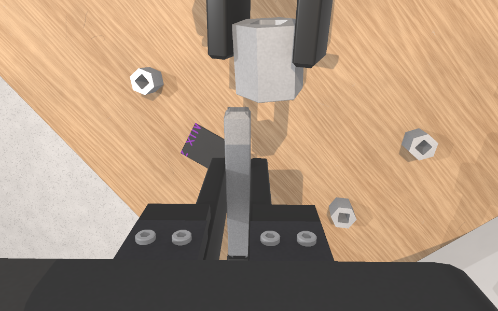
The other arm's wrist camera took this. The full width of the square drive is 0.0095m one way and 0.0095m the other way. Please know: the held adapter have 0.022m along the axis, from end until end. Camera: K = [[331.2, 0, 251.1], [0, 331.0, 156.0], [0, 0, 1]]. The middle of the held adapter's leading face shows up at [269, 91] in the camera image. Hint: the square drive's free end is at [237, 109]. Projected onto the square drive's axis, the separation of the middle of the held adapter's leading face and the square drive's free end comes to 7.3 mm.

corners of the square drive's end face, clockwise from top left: [227, 106], [248, 106], [248, 112], [226, 112]
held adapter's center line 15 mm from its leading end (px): [269, 46]
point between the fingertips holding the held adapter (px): [268, 58]
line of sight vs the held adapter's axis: 71°
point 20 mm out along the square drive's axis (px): [236, 52]
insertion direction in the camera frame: [0.00, 0.90, 0.43]
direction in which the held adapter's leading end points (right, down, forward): [0.04, 0.87, 0.49]
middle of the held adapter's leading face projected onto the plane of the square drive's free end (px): [269, 112]
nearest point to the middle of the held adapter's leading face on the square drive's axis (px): [237, 89]

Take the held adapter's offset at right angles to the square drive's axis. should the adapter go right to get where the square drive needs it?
no

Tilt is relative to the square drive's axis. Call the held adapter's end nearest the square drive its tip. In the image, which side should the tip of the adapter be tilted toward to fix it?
Left

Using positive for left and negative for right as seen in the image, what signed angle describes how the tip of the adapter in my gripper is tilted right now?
-2°

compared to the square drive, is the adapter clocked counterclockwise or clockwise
clockwise

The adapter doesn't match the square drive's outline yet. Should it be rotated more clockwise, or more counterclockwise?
It should be rotated more counterclockwise.

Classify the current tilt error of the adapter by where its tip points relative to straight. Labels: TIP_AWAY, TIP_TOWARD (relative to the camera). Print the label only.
TIP_AWAY

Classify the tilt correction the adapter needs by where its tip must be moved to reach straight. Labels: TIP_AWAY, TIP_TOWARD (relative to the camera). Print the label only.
TIP_TOWARD
